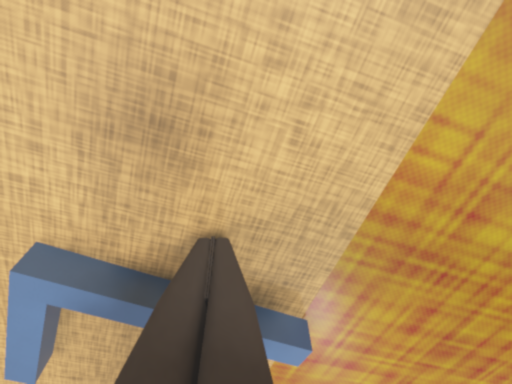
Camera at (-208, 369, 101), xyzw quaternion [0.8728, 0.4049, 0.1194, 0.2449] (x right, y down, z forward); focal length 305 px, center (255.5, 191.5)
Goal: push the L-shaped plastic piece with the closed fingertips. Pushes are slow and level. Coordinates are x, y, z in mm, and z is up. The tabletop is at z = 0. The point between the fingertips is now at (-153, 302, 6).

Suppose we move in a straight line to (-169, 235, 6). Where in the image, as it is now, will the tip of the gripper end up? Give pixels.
(87, 300)

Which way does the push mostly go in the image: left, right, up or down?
left

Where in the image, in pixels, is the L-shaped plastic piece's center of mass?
(126, 316)

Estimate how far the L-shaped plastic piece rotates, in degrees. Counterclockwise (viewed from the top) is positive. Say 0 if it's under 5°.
11

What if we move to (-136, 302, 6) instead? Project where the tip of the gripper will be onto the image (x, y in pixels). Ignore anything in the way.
(242, 270)

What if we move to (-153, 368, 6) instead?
(356, 153)
